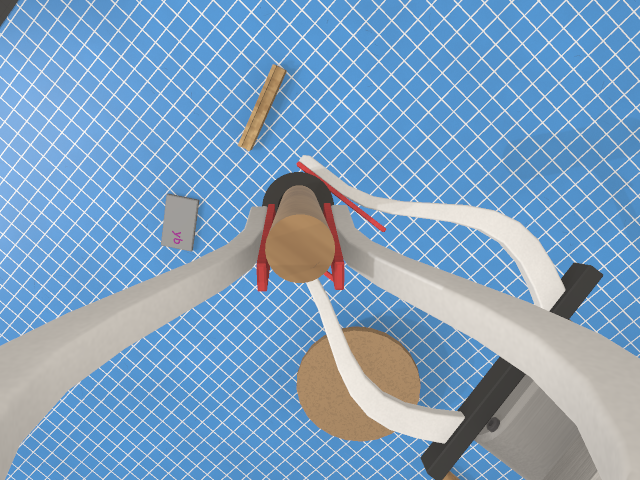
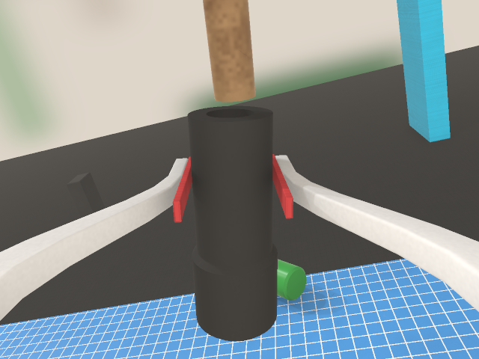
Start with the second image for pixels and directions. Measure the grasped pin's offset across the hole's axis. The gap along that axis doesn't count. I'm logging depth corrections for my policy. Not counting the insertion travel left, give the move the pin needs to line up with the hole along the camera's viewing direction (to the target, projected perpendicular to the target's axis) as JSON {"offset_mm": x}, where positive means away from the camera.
{"offset_mm": -0.7}
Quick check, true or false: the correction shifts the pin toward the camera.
True
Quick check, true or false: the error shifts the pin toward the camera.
False
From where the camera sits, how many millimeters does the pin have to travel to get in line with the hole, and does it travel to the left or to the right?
1.4 mm, to the left
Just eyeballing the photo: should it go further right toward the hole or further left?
It should go further left.
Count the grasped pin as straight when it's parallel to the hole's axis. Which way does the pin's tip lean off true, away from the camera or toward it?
Away
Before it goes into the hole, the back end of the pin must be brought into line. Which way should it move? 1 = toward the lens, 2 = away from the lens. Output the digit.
2
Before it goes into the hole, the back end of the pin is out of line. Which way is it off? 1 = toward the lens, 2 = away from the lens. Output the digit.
1
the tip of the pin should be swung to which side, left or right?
left
